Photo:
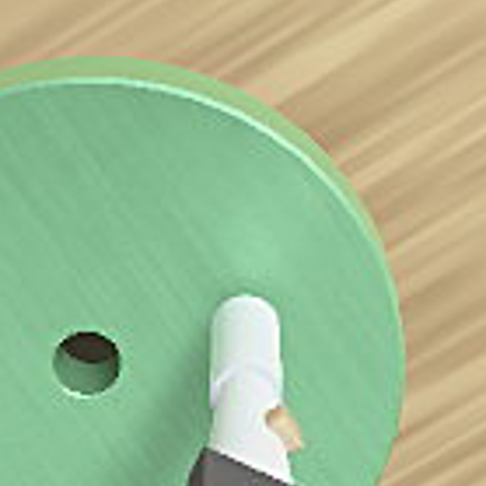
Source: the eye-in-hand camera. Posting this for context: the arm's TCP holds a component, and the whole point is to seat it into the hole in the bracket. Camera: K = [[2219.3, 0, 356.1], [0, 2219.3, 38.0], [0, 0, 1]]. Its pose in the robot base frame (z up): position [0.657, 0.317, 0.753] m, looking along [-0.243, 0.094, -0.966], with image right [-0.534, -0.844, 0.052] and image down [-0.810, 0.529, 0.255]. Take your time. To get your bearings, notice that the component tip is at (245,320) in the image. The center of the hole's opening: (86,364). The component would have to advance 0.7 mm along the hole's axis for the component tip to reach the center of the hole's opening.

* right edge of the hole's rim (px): (121,366)
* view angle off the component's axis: 22 degrees
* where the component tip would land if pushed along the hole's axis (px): (245,316)

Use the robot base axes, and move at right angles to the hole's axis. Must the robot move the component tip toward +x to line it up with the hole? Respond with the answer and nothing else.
yes

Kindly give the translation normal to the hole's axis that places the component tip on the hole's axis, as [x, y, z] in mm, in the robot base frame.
[3.8, 13.5, 0.0]

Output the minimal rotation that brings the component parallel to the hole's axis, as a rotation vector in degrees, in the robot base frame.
[0, 0, 0]

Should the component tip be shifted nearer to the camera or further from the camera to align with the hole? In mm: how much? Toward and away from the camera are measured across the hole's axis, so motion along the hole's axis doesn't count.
5.3 mm further

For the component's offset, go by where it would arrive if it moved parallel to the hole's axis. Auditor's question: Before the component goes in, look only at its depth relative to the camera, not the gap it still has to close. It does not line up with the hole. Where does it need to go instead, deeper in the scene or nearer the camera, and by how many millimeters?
Deeper in the scene, 5.3 mm

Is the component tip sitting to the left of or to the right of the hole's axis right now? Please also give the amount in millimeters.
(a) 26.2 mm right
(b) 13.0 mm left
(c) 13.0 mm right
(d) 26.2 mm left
c

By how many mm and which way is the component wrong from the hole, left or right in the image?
13.0 mm right
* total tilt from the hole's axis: 0 degrees
